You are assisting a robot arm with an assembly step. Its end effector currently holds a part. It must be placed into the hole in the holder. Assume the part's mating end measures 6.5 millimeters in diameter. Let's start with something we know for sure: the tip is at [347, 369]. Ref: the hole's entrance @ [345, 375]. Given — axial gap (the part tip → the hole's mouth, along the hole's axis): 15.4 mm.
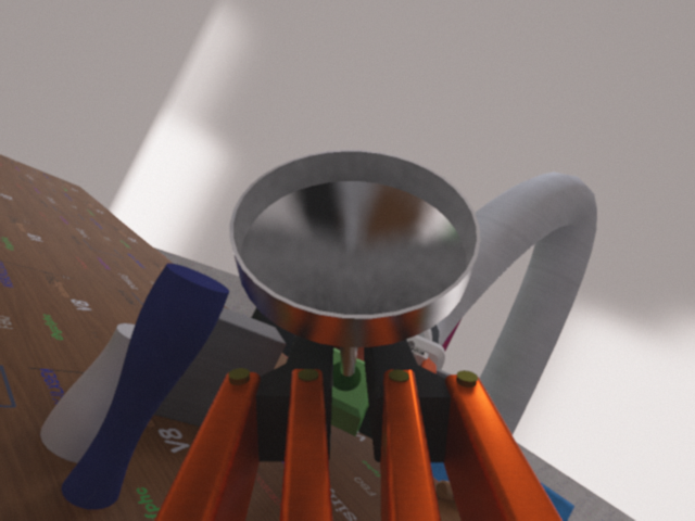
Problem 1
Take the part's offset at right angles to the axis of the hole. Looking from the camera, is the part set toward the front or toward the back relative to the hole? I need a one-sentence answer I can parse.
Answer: It is set toward the front.
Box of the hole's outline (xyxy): [328, 361, 361, 391]
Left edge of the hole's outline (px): [328, 372]
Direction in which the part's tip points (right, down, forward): [-0.02, 0.68, 0.73]
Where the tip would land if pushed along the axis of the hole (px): [343, 389]
